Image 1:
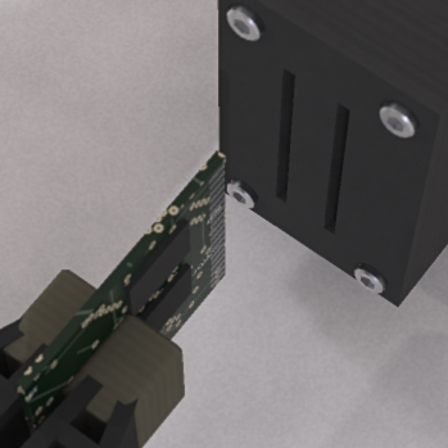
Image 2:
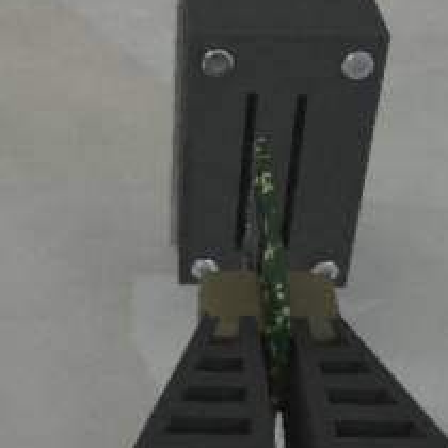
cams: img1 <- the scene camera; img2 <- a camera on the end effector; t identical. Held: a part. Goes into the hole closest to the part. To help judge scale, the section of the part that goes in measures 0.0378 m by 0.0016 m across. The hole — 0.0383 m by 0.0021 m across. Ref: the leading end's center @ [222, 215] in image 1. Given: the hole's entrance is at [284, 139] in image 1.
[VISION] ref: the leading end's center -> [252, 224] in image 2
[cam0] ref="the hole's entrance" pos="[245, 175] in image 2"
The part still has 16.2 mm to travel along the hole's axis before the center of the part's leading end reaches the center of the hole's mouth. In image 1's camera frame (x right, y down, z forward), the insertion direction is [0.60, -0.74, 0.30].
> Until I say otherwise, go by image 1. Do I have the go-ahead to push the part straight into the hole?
Yes. It's lined up and straight, so guide it straight in.
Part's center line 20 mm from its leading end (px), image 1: [140, 312]
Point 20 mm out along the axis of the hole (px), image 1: [206, 233]
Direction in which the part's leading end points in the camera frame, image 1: [0.60, -0.74, 0.30]
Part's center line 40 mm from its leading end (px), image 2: [271, 378]
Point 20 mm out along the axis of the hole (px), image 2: [252, 235]
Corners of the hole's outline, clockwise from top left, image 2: [247, 92], [258, 93], [243, 249], [233, 249]
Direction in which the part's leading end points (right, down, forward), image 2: [0.02, -0.59, 0.80]
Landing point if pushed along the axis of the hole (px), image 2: [246, 176]
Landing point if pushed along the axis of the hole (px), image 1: [285, 140]
